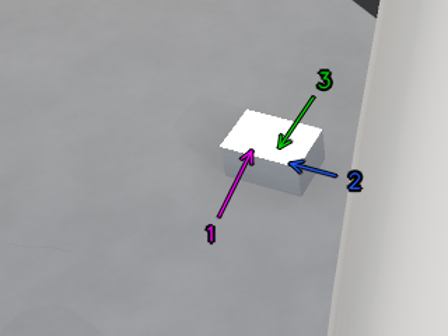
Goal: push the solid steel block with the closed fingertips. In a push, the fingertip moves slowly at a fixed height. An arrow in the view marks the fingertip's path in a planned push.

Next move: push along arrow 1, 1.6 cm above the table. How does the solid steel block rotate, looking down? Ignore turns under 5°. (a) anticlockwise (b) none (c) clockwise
c
